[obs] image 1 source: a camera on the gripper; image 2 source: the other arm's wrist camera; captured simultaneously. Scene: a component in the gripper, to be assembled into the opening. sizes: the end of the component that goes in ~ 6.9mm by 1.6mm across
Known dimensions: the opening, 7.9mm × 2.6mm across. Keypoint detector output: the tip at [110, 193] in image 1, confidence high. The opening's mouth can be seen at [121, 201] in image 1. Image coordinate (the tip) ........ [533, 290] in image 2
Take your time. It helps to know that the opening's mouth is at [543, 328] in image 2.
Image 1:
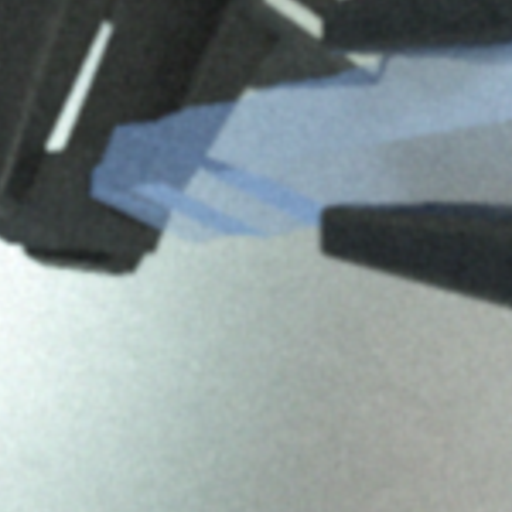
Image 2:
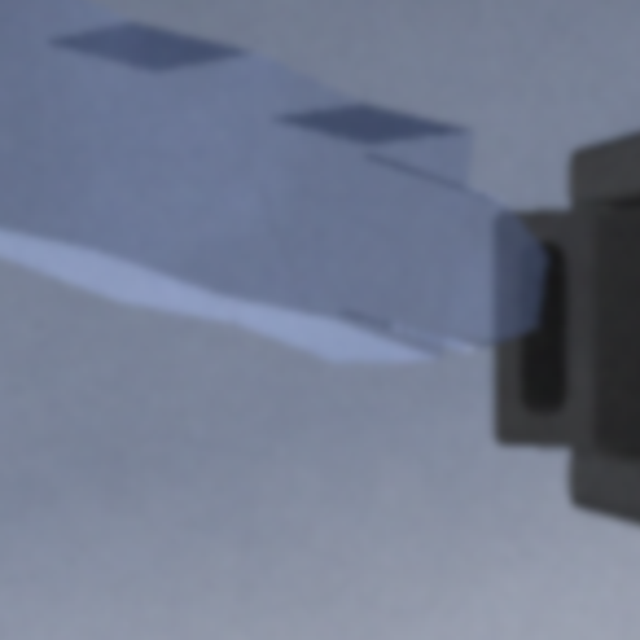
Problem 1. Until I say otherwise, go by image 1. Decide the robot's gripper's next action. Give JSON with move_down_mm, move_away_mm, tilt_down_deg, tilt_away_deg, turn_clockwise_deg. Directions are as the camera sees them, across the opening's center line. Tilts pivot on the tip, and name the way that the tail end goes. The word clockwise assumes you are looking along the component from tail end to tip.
{"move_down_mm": 0.7, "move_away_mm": 1.6, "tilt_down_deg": 5, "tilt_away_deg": 11, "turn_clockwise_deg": 1}
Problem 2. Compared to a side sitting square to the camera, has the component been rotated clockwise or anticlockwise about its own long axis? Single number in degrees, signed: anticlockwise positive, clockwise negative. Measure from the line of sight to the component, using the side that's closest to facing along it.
-34
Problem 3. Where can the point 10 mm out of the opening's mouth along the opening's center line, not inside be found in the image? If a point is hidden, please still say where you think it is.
[197, 202]
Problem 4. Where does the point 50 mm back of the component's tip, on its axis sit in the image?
[489, 126]
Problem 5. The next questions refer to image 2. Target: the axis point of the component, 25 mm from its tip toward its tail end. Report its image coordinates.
[98, 152]
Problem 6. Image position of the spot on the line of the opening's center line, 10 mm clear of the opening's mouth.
[380, 328]
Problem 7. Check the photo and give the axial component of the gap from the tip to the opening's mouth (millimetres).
0.5 mm
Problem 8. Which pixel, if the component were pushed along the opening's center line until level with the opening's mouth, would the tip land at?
[542, 290]
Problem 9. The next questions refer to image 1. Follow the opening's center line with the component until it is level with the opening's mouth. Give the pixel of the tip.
[106, 193]
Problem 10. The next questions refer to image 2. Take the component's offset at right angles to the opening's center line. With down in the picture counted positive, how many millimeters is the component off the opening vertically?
-1.7 mm
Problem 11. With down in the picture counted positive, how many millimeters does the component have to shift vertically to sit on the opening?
1.7 mm
